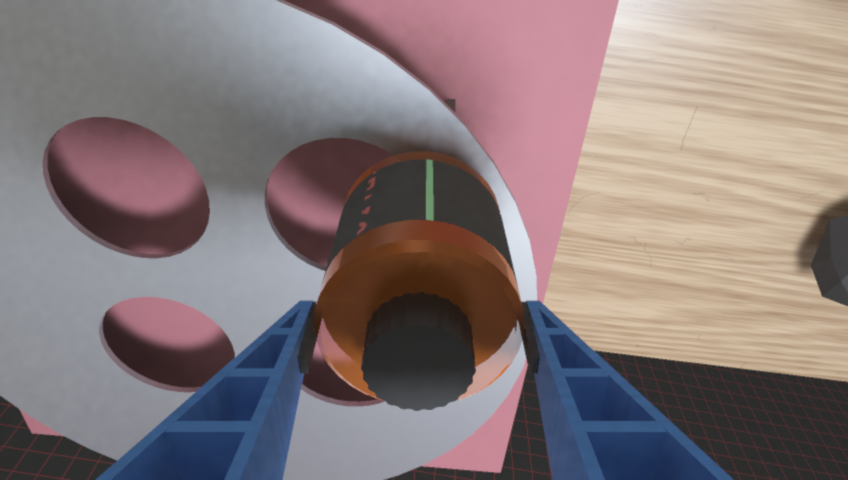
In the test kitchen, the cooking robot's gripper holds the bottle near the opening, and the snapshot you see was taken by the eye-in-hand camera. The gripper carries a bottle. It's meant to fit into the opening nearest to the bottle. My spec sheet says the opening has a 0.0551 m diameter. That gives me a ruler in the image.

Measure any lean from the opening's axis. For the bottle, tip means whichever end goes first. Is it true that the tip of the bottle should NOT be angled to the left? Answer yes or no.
yes
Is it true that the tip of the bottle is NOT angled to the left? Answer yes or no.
no
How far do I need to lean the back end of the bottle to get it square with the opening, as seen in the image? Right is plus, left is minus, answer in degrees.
-1.5°
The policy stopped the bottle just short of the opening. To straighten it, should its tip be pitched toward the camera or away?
Its tip should be pitched toward the camera.
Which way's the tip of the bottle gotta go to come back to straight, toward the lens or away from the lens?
Toward
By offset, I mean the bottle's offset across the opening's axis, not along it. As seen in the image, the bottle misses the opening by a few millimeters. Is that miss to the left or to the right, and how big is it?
To the right, 25 mm
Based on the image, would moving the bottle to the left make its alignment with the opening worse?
No
